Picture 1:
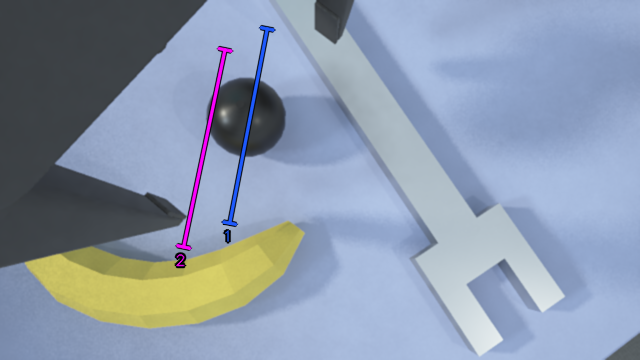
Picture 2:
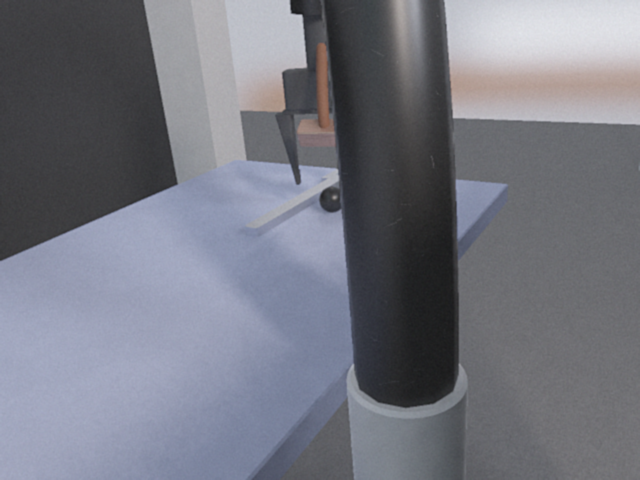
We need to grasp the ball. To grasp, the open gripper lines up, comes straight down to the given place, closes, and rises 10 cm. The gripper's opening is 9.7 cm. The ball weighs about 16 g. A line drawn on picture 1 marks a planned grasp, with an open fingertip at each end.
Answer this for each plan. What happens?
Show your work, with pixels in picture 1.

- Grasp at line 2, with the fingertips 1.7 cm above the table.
Open fingertips: (183, 246) and (224, 49)
Way in: clear.
The fingers overlap it by 1.6 cm from their tips.
They only catch its edge, so the first finger pushes it aside.
Answer: A finger catches its edge, and pushes it aside.
